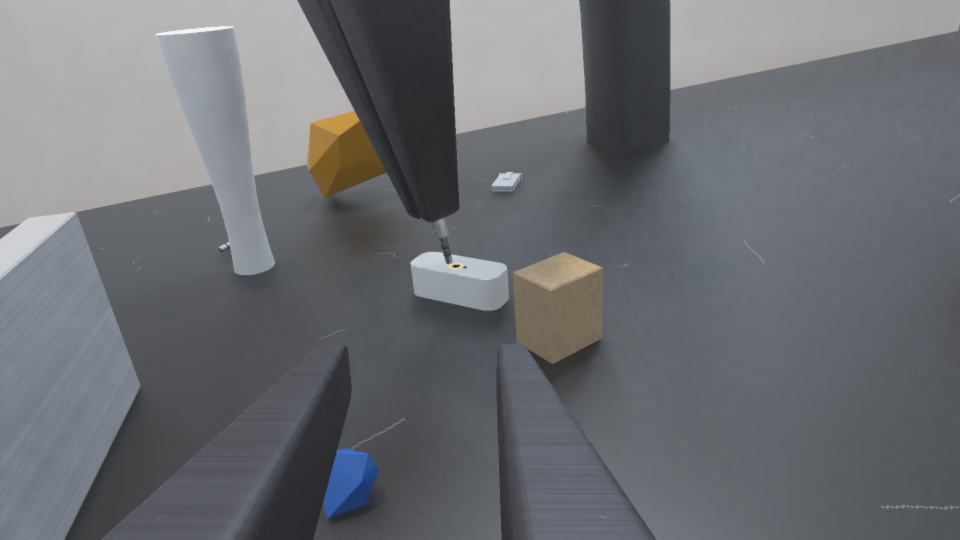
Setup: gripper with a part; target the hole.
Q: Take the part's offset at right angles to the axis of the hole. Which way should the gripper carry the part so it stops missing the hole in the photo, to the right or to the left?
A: It should carry it to the right.
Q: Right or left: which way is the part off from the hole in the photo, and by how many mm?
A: Left, 2.9 mm
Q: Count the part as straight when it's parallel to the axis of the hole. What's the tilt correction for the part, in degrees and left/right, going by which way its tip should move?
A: 9° left
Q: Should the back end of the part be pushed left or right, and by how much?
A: Right, 9°
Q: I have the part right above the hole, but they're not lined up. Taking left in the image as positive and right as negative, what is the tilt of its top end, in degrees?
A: 9°
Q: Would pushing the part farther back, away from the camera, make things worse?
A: No
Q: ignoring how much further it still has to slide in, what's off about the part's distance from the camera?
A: it's too close
